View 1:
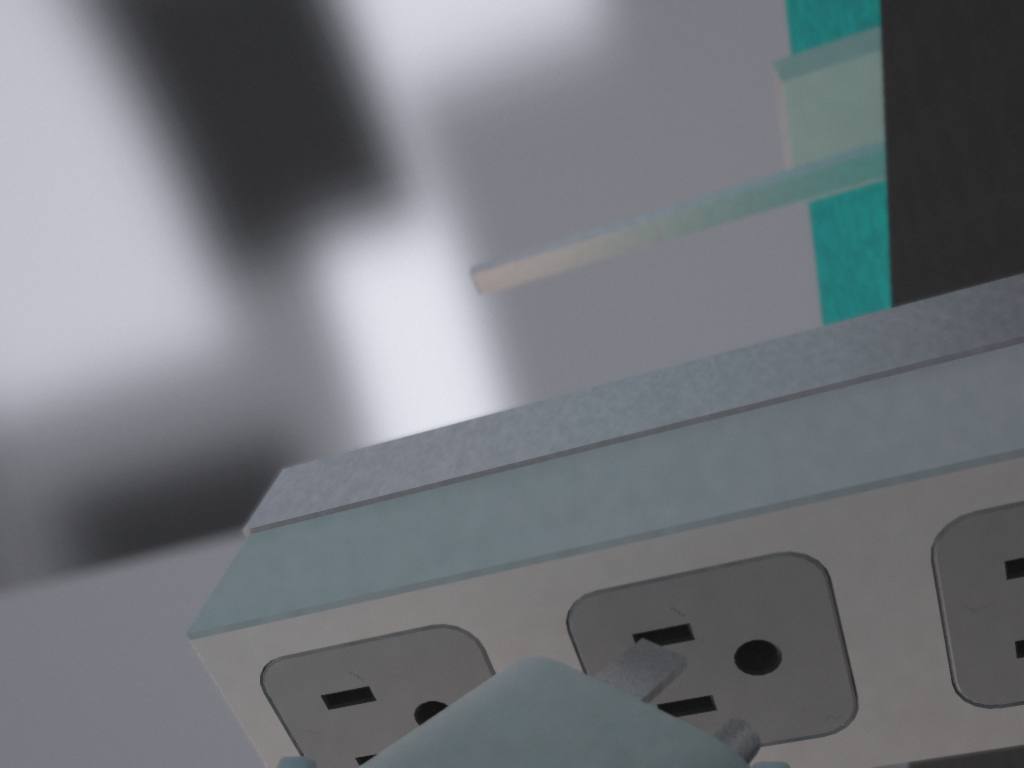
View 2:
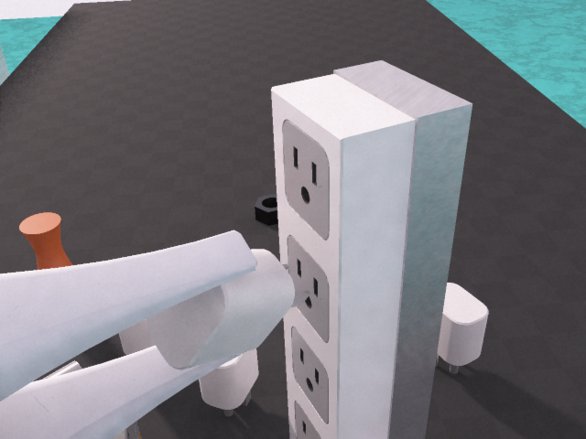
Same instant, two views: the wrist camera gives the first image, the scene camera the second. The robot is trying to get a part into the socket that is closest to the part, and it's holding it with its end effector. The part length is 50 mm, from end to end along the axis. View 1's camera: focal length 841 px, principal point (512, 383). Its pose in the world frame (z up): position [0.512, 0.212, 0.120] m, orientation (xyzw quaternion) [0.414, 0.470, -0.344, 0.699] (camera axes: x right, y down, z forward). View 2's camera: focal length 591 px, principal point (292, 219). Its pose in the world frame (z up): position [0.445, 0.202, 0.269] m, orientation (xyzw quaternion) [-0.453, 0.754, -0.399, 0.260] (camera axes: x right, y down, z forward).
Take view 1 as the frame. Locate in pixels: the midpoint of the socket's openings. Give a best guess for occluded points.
(713, 665)

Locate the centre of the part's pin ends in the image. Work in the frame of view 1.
(697, 714)

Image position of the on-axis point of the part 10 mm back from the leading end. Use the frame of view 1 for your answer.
(657, 755)

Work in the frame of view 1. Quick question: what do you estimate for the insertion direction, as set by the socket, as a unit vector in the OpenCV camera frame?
[0.09, -0.42, 0.90]

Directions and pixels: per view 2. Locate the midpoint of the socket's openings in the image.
(307, 288)

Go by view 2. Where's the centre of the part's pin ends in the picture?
(286, 294)

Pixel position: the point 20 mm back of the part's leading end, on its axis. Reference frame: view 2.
(250, 300)

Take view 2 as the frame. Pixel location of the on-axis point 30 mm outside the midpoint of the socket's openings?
(231, 315)

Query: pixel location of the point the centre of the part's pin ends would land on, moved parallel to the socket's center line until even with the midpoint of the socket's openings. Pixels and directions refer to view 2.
(310, 285)

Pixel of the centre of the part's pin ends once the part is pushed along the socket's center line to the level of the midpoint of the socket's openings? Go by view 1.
(689, 658)

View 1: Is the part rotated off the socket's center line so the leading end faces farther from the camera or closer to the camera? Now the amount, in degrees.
19° farther

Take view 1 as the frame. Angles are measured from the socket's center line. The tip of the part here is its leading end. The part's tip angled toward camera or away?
away

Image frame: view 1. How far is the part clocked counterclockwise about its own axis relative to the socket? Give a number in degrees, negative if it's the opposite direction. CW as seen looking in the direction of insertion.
-18

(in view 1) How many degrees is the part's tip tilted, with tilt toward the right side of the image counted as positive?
30°

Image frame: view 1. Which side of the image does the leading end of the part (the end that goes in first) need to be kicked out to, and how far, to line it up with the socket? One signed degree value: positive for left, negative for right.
30°

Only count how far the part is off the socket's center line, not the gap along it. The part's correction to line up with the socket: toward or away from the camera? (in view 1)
Away
